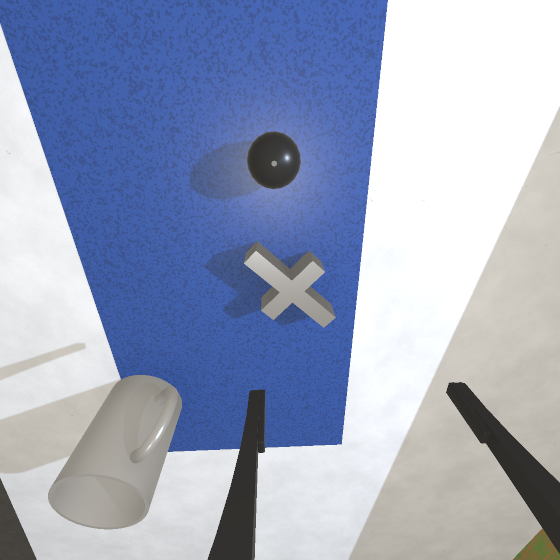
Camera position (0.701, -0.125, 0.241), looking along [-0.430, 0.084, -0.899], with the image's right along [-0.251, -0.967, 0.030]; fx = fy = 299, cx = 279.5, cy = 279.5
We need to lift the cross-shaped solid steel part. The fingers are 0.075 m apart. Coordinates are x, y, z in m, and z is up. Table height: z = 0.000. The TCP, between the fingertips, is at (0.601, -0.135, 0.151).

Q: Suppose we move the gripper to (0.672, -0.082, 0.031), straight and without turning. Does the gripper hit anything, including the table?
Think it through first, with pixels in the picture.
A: Path of the gripper's tip: (356, 390) to (219, 198)
Height above the table: 0.151 m to 0.031 m
Nothing is in the way.
Answer: No

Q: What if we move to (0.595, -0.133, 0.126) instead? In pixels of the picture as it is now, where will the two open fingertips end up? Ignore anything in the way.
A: (266, 364) and (417, 358)

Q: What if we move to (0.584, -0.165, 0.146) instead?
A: (342, 396) and (510, 390)

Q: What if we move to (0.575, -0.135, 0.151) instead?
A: (281, 434) and (447, 427)

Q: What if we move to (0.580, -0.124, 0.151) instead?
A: (254, 432) and (422, 426)

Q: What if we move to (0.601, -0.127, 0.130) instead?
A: (250, 362) and (407, 356)

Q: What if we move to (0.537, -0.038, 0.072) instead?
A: (168, 398) and (266, 394)
